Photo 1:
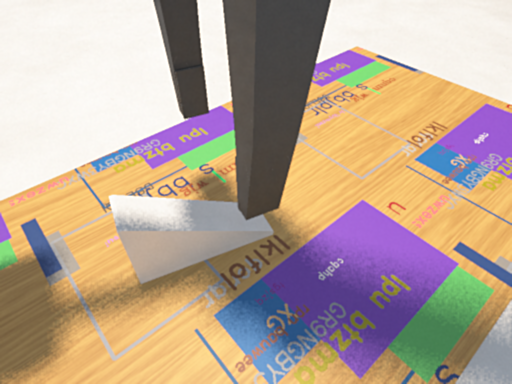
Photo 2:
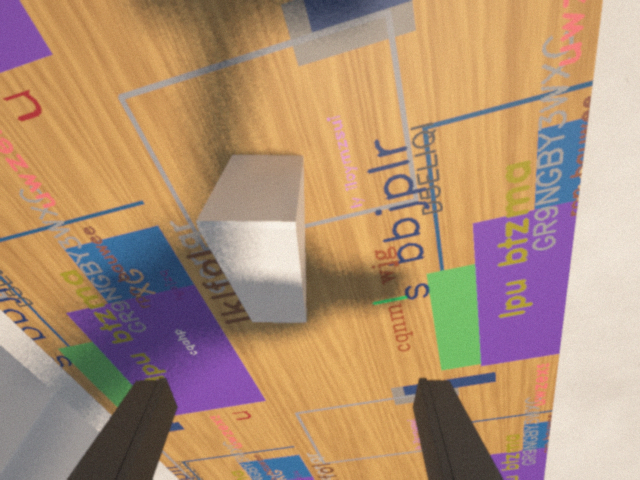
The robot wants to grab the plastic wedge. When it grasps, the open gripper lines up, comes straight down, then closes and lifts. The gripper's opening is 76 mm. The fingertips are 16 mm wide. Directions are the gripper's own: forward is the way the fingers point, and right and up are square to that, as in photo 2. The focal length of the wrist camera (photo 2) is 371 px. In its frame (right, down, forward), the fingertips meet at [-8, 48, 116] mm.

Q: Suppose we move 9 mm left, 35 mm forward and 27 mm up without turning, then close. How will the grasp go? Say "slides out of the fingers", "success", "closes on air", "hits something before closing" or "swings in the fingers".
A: success

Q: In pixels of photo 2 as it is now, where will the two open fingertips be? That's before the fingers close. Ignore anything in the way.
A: [164, 257] and [380, 256]

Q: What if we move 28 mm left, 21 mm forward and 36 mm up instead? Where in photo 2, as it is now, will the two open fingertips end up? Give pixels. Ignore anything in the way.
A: [77, 259] and [323, 258]

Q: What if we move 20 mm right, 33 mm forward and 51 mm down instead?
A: [265, 392] and [429, 392]

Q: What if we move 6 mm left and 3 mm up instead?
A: [151, 386] and [396, 386]

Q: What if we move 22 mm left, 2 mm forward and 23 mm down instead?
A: [128, 424] and [342, 424]

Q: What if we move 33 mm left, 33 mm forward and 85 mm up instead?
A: [11, 84] and [302, 81]

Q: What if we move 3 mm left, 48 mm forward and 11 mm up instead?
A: [200, 269] and [387, 268]
